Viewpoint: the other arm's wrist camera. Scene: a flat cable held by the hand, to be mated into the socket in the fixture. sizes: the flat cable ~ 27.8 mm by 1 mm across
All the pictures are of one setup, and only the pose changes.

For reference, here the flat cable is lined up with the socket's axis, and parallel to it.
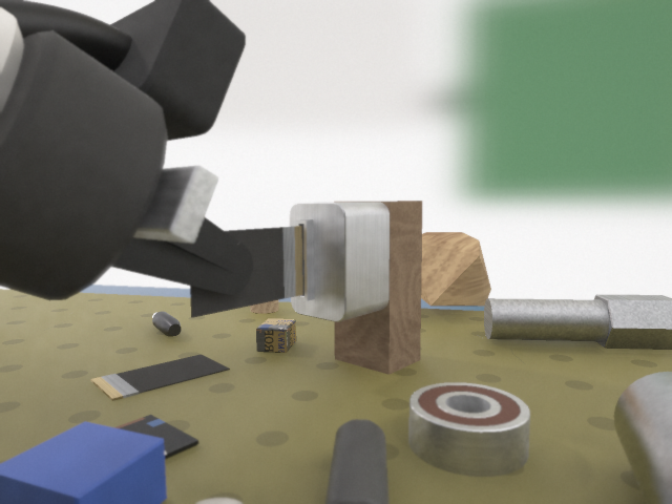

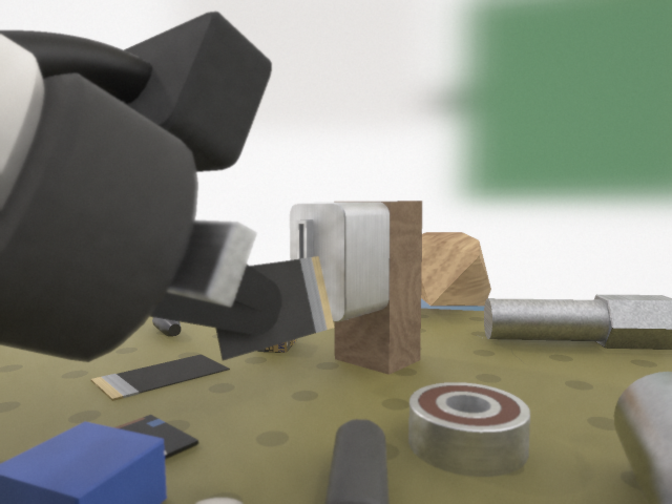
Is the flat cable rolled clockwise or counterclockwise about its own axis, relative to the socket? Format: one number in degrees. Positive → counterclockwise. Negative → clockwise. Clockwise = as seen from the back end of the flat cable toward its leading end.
+16
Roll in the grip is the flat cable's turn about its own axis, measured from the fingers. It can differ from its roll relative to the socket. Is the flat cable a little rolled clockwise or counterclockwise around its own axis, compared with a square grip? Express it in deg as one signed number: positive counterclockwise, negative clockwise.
+16
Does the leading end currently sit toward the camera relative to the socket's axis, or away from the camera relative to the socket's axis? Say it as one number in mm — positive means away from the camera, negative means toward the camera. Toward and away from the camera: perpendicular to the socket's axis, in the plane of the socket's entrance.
-11.2
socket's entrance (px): [301, 260]
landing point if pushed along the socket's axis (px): [327, 291]
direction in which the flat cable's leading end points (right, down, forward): [0.66, -0.10, 0.74]

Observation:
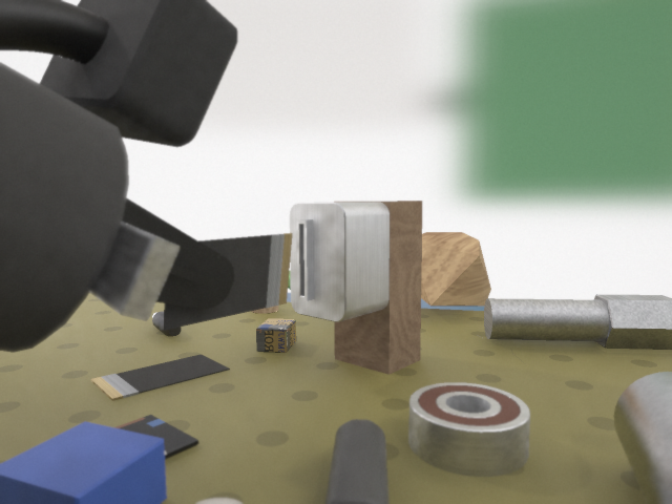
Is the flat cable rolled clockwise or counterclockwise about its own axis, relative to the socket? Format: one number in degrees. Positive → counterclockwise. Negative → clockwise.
-9
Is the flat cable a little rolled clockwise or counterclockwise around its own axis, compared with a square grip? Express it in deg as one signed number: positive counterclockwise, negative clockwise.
0
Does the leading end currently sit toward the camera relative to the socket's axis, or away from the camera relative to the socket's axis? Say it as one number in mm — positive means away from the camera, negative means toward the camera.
-2.7
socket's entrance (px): [301, 260]
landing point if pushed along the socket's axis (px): [307, 265]
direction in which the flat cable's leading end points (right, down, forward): [0.68, -0.10, 0.72]

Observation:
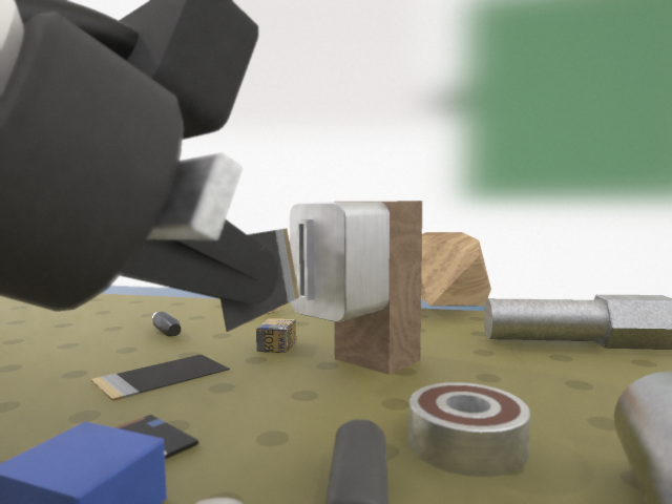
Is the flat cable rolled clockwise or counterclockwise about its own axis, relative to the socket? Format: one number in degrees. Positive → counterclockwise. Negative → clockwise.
+9
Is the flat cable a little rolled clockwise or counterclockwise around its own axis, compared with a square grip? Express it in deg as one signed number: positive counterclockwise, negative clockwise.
+7
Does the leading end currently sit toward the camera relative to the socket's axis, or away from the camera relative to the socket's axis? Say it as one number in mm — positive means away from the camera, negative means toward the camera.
+0.1
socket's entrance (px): [301, 260]
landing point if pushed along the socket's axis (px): [301, 261]
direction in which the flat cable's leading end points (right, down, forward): [0.35, -0.13, 0.93]

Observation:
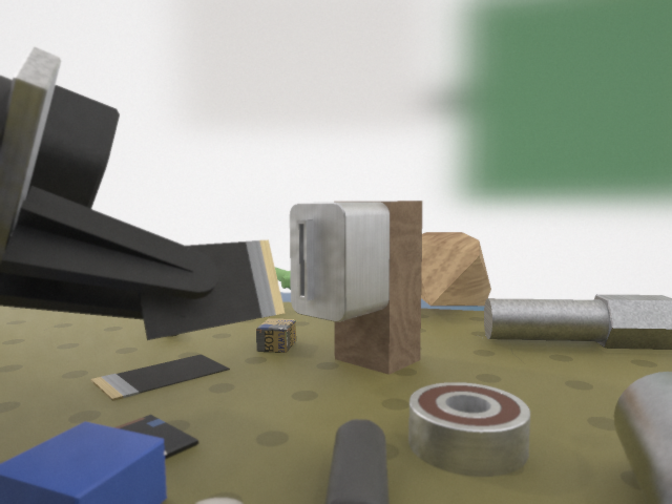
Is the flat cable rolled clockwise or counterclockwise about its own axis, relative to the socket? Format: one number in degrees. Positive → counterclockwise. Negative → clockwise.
+19
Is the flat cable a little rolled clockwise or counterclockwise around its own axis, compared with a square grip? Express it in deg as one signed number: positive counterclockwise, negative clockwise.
-26
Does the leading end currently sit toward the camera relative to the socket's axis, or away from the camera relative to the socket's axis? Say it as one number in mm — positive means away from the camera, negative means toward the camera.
-4.0
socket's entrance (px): [301, 260]
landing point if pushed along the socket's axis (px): [310, 270]
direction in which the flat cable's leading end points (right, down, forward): [0.72, -0.08, 0.69]
